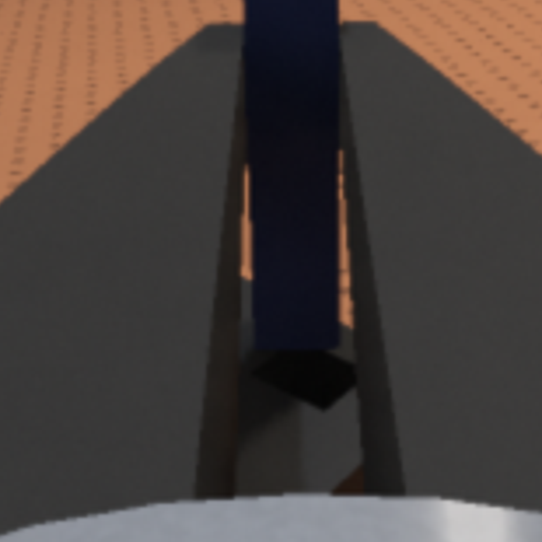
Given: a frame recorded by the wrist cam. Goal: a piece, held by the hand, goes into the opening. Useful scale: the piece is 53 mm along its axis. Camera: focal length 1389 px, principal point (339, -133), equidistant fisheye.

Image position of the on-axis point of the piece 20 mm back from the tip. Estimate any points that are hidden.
(294, 198)

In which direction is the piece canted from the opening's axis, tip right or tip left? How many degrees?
8 degrees right

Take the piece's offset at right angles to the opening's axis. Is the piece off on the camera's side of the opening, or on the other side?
the other side

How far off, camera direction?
7 mm too far from the camera.

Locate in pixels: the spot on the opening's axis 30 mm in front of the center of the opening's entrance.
(343, 178)

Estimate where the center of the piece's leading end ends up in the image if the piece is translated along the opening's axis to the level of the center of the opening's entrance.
(294, 342)

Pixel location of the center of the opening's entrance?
(311, 373)

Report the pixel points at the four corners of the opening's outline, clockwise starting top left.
(248, 374), (298, 337), (372, 372), (325, 412)

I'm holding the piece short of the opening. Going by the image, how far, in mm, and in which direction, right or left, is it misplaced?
3 mm, left

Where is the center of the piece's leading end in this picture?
(296, 326)

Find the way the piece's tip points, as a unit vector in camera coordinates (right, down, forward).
[0.00, 0.97, 0.25]

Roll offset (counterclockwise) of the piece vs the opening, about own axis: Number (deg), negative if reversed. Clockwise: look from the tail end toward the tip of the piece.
34

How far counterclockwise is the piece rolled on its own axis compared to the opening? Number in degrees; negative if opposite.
34

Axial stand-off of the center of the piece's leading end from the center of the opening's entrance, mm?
3 mm
